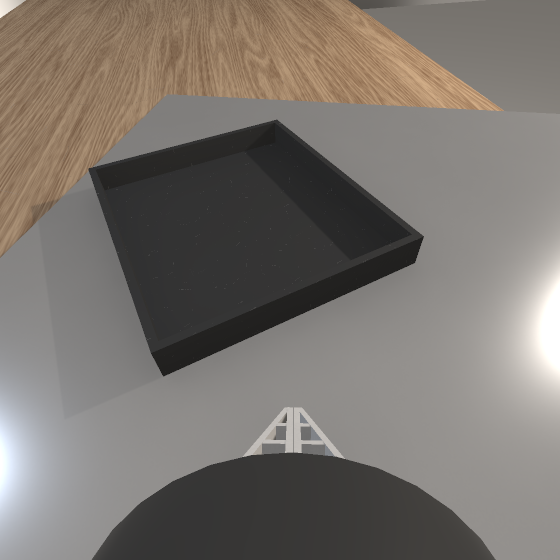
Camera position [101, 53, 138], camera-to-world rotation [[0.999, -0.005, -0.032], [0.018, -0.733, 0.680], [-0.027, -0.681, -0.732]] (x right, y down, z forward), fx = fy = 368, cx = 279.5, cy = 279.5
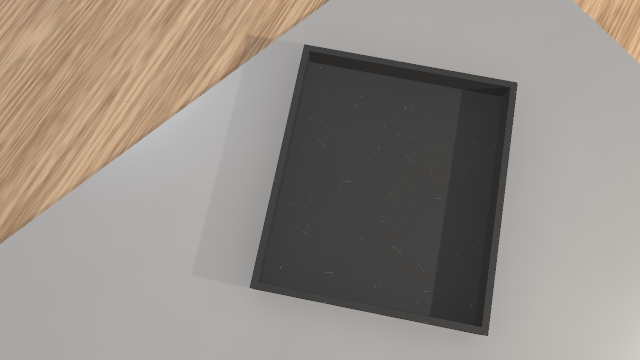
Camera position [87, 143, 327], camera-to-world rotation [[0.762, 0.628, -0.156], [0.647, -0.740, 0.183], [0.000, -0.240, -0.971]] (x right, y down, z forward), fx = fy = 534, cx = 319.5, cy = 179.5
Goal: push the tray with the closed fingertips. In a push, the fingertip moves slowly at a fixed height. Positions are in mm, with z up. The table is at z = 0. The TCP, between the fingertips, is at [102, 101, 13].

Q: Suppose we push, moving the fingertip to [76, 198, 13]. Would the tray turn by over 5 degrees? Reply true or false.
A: false

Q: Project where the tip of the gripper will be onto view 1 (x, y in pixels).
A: [242, 240]
